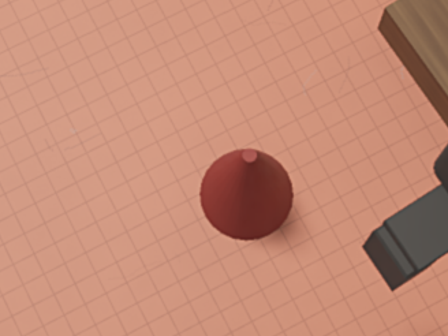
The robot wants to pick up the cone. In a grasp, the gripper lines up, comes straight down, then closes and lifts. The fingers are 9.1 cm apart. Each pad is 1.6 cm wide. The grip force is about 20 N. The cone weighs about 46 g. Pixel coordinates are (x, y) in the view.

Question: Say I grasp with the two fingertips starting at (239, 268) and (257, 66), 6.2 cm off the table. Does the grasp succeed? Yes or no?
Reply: Yes
